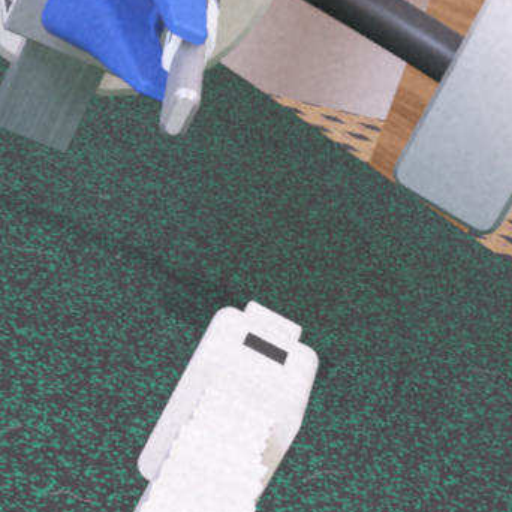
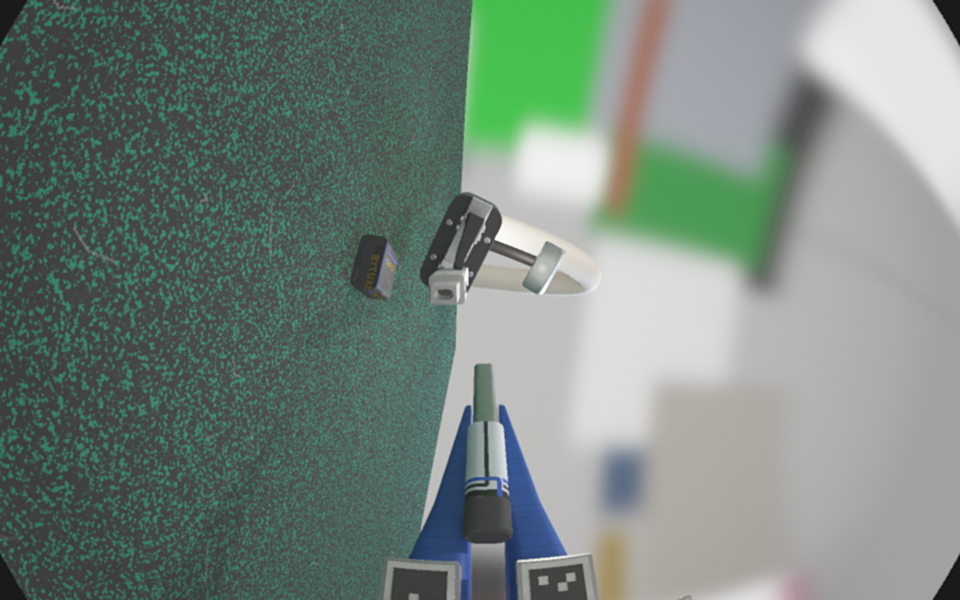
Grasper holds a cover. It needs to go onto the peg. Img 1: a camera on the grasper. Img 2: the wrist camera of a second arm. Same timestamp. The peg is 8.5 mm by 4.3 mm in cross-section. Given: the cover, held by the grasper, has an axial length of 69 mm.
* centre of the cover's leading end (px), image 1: (257, 349)
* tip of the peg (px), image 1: (179, 116)
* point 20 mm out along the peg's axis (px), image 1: (172, 158)
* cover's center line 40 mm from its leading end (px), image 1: (206, 472)
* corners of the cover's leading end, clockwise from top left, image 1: (250, 299), (303, 327), (263, 398), (211, 371)
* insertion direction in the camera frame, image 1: [-0.05, -0.42, 0.90]
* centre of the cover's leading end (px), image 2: (443, 294)
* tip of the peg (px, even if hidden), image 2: (484, 366)
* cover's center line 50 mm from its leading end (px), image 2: (453, 279)
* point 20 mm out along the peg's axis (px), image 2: (483, 343)
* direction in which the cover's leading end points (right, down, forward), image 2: [-0.02, 0.20, -0.98]
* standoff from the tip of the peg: 26.7 mm
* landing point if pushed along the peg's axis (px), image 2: (437, 318)
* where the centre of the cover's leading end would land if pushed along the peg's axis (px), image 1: (256, 275)
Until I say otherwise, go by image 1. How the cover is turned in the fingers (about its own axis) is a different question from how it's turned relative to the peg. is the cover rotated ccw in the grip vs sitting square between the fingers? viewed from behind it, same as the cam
no
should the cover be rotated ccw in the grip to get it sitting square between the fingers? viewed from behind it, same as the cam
yes
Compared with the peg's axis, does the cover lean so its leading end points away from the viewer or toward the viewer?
away
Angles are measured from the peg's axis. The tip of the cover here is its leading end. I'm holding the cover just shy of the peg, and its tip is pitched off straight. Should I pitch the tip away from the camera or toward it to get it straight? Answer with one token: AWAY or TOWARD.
TOWARD
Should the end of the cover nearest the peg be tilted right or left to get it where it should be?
left
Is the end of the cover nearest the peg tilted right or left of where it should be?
right
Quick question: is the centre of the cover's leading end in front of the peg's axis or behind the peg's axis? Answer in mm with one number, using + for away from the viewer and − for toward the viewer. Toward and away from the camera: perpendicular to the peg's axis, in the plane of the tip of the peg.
25.3
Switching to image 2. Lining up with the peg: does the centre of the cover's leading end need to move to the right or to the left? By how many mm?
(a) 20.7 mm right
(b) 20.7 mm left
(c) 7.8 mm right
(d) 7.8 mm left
a
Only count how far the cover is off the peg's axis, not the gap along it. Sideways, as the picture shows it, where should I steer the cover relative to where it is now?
Further right
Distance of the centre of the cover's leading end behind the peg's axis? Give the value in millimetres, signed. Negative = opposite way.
-19.6
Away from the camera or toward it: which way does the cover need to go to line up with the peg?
away
